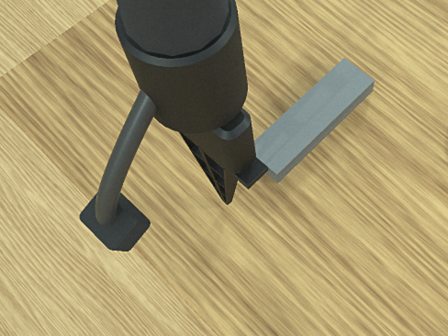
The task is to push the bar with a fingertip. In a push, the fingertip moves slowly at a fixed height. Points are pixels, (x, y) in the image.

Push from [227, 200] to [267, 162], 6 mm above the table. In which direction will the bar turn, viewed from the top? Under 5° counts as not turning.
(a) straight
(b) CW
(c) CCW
a
